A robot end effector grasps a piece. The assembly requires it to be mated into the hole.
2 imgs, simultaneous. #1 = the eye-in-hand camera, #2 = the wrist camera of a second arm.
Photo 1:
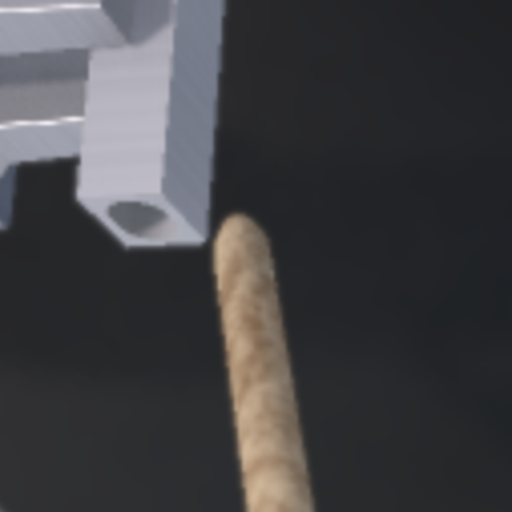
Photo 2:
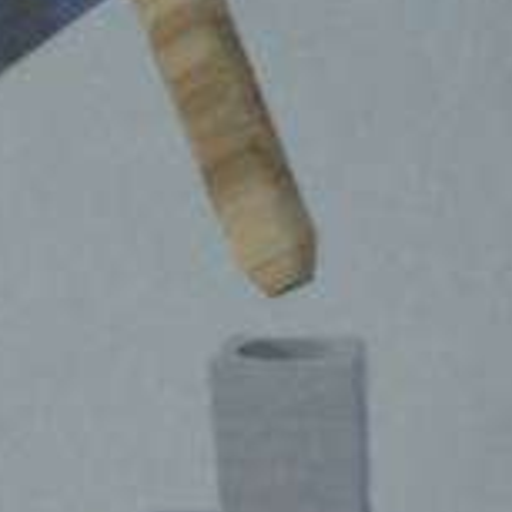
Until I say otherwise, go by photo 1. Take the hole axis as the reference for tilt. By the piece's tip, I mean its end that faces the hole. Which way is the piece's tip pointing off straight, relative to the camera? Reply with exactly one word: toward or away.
away
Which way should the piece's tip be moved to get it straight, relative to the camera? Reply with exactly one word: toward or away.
toward
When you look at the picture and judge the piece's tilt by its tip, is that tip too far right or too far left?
The tip is too far left.
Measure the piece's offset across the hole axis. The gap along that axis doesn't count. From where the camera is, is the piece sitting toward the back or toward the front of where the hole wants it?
front
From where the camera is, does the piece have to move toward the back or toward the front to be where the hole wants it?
back
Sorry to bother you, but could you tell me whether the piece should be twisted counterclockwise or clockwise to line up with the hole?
Counterclockwise
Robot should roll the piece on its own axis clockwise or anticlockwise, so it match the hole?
anticlockwise
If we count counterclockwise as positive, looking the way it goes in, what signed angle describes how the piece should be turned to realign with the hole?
18°
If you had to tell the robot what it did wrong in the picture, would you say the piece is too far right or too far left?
I'd say it's too far right.
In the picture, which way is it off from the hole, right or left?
right
